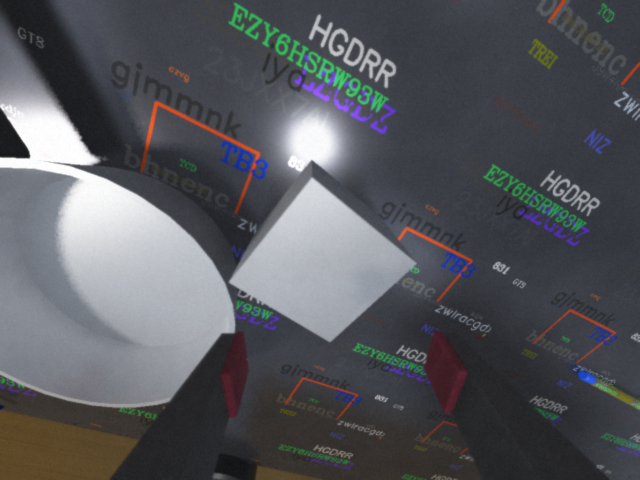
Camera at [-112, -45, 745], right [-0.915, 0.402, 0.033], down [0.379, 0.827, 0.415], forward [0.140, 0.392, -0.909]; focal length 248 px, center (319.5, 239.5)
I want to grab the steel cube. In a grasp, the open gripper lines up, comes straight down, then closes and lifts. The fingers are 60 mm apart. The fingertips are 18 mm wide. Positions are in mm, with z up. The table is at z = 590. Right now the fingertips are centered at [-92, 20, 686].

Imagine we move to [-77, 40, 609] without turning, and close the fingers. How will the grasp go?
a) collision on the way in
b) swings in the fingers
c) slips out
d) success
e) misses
c

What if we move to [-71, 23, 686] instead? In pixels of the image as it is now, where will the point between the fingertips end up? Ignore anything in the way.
[285, 376]

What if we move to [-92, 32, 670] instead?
[346, 339]
